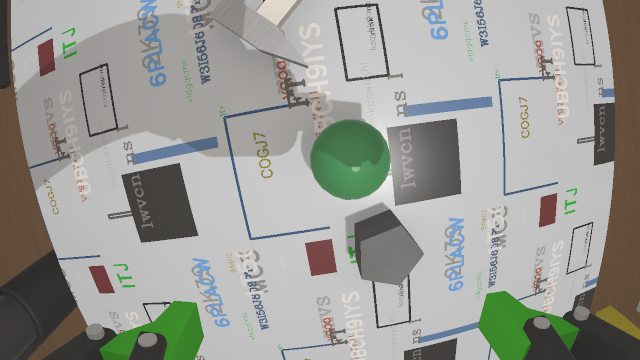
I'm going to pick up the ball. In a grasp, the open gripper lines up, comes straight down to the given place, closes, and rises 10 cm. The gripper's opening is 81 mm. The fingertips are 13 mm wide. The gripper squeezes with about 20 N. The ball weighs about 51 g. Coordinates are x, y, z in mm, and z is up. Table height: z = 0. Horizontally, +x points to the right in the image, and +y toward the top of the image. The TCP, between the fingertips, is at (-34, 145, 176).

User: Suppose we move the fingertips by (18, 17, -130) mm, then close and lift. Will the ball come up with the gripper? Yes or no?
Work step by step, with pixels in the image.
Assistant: Open fingertips: (289, 165) and (416, 165)
Their height above the table: 46 mm
Way in: clear.
The fingers overlap it by 8 mm from their tips.
They meet a corner or a slope.
That's too steep for friction to hold.
Answer: No
